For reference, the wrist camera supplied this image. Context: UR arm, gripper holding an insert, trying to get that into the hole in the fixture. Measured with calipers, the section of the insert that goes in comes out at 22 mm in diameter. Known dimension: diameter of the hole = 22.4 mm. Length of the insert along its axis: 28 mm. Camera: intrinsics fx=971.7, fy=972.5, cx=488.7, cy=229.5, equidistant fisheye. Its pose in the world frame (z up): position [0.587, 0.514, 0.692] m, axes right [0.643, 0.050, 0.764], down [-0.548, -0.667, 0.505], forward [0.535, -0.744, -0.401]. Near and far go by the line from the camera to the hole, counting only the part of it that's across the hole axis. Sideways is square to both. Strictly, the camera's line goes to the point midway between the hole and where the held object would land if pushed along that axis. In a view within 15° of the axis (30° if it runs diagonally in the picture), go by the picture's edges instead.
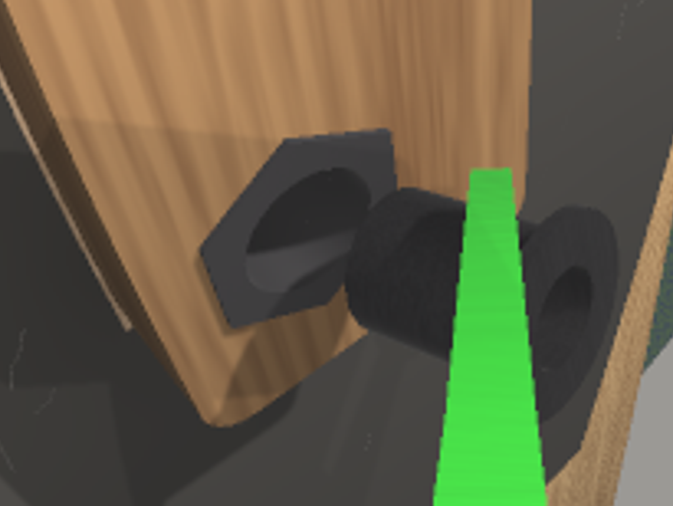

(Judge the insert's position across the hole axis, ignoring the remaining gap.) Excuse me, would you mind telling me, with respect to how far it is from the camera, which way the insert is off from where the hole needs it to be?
Too far from the camera
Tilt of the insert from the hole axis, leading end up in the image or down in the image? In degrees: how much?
Down, 19°
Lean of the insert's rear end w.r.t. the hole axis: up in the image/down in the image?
Up
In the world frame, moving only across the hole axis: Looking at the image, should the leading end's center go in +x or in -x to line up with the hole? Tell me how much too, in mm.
-x, 7.5 mm
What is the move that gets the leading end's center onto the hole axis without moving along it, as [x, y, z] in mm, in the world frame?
[-7.5, 2.1, -1.0]
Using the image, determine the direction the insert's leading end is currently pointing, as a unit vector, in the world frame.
[-0.12, -0.26, -0.96]
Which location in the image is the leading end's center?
[396, 260]
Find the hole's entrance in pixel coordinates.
[309, 232]
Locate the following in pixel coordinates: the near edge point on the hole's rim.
[275, 200]
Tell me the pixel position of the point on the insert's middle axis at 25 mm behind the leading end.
[542, 311]
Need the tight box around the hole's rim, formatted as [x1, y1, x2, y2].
[245, 167, 370, 292]
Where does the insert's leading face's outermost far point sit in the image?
[428, 289]
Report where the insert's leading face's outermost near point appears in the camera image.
[359, 227]
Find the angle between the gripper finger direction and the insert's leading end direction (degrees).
55°
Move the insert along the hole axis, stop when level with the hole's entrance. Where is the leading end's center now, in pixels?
[351, 217]
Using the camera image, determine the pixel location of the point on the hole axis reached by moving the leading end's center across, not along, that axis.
[354, 277]
